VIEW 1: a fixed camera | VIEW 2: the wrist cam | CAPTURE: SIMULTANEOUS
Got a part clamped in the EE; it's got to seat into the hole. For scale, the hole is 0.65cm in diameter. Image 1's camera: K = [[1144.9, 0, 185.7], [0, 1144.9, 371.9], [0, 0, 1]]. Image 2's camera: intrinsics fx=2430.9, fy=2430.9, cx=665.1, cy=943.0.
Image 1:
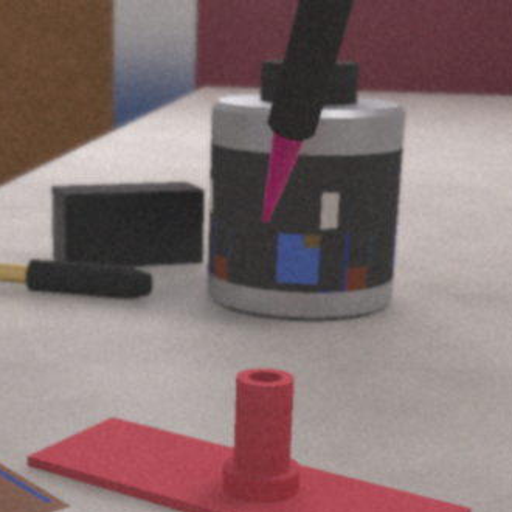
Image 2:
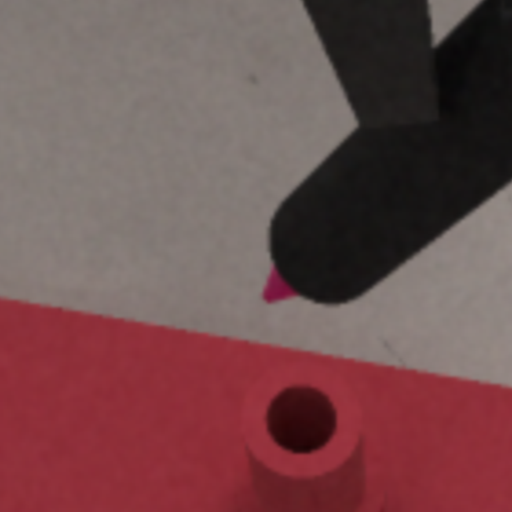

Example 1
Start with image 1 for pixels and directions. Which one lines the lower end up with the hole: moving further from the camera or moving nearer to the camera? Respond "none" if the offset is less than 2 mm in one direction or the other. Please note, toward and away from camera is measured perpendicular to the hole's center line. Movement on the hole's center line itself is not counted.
none
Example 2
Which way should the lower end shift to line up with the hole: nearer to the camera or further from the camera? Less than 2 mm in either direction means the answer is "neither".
neither
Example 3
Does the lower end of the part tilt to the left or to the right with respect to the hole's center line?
Left
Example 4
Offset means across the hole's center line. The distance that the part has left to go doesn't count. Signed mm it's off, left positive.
1.2 mm
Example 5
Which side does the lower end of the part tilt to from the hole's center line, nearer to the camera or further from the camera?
Further
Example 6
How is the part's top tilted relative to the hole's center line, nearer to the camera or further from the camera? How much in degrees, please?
15° nearer
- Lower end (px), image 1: (265, 220)
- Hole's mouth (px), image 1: (265, 376)
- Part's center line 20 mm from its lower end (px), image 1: (294, 117)
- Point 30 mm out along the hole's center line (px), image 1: (271, 218)
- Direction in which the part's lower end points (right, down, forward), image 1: [-0.21, 0.82, 0.54]
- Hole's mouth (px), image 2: (301, 419)
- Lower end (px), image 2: (269, 295)
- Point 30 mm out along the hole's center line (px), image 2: (284, 292)
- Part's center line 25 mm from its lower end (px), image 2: (351, 223)
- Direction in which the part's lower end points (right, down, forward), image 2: [-0.38, -0.04, 0.92]
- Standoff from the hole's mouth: 29.6 mm
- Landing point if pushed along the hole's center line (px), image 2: (288, 420)
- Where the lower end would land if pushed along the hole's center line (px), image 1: (259, 376)
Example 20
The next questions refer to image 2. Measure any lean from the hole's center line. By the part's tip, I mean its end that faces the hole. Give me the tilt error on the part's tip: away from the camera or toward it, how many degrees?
Away from the camera, 12°
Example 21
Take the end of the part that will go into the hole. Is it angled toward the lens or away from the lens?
Away from the lens
